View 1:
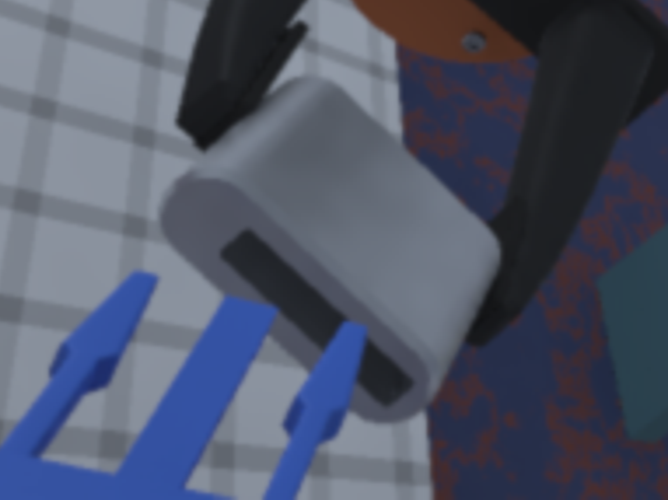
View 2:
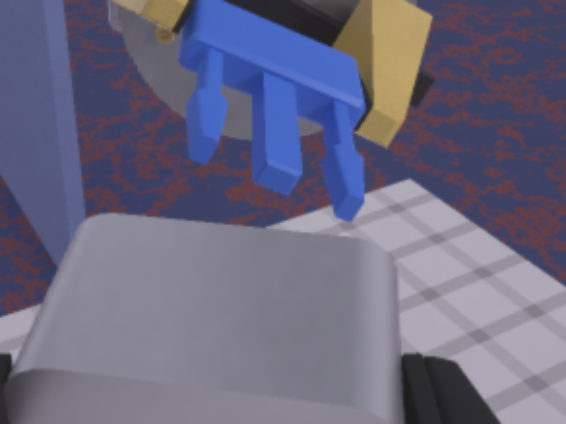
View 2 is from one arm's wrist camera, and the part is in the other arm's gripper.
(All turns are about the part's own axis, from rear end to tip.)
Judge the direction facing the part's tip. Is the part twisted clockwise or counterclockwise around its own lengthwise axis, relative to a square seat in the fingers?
counterclockwise

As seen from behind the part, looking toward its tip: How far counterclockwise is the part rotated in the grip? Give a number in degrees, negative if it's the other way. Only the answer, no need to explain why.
-3

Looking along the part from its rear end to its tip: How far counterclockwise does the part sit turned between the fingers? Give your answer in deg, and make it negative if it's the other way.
-3
